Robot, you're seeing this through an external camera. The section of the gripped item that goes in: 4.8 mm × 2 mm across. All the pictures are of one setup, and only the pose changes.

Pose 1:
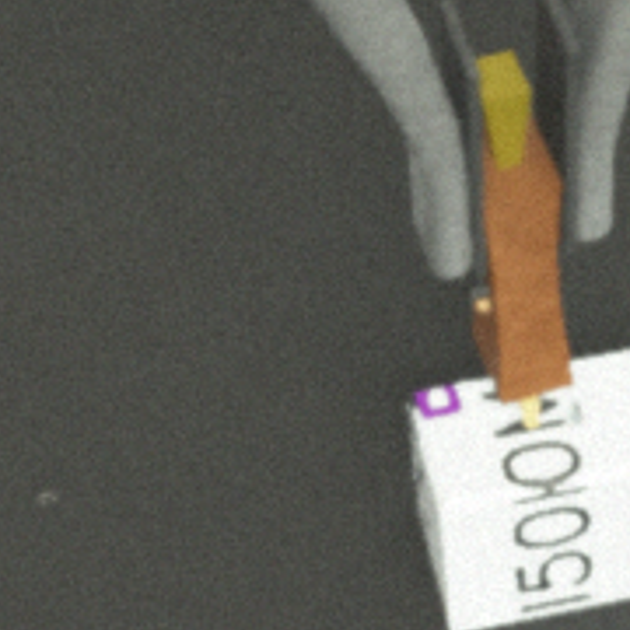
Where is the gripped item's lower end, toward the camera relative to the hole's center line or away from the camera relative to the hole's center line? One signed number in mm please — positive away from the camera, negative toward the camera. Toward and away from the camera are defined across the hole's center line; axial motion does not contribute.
-2.6

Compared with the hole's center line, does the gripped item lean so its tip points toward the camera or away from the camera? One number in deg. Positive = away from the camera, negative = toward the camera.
6

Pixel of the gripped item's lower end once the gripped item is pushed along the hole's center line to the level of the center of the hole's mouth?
(529, 427)

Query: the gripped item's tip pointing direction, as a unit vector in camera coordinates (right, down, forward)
[0.12, 0.77, 0.63]

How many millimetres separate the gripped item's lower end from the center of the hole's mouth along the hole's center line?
2.6 mm

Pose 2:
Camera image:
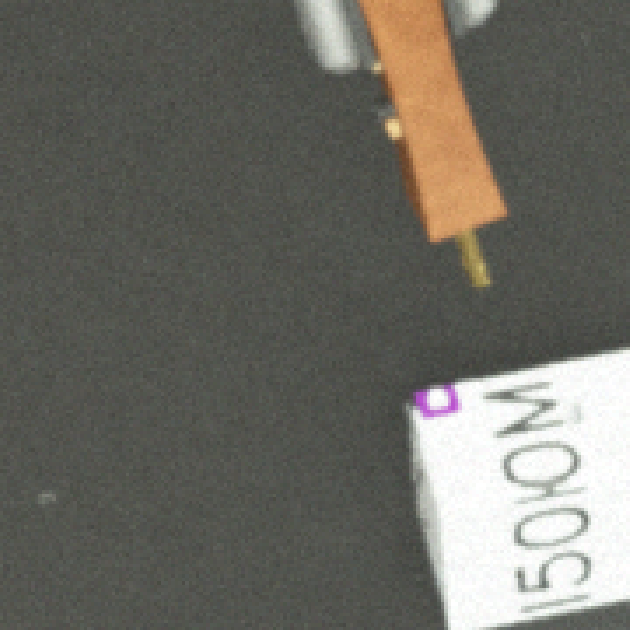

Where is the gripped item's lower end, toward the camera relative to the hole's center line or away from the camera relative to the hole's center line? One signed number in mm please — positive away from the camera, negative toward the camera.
-1.3

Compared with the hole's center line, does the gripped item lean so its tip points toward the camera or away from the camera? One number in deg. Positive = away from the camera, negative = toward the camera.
-8

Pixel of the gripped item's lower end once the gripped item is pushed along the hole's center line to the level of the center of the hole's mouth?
(488, 421)

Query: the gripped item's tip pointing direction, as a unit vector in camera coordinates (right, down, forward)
[0.27, 0.88, 0.40]

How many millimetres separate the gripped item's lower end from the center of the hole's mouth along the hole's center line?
25.4 mm

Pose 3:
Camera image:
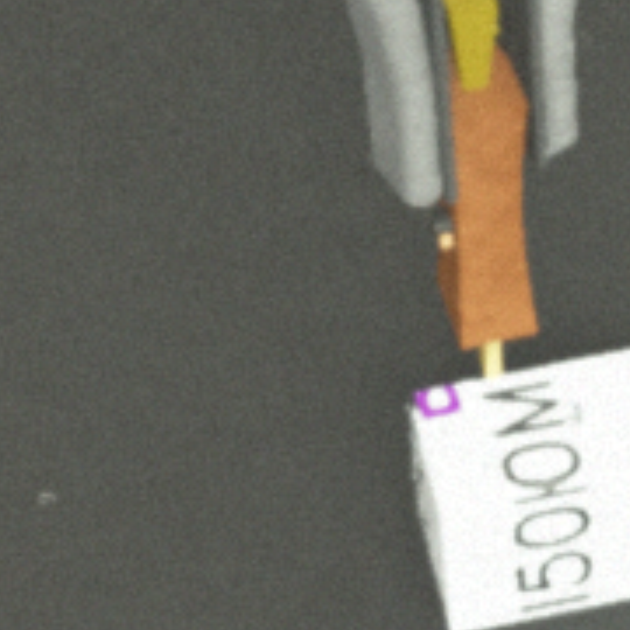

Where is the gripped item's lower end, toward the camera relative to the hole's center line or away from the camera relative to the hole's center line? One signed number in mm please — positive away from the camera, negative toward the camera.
-2.4

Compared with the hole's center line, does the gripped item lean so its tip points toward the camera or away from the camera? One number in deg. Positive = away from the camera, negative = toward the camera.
2

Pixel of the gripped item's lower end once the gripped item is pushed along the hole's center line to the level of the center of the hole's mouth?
(495, 428)

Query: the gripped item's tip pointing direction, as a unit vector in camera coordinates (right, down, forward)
[0.09, 0.82, 0.57]

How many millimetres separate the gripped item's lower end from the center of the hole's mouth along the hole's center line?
10.9 mm
